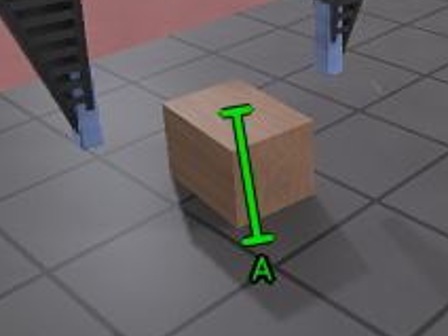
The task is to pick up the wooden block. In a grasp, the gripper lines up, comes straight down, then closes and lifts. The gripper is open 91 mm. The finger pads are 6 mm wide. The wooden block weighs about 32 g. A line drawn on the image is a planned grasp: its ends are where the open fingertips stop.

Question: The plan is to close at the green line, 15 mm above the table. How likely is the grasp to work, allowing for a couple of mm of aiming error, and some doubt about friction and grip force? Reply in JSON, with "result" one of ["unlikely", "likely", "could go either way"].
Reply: {"result": "likely"}
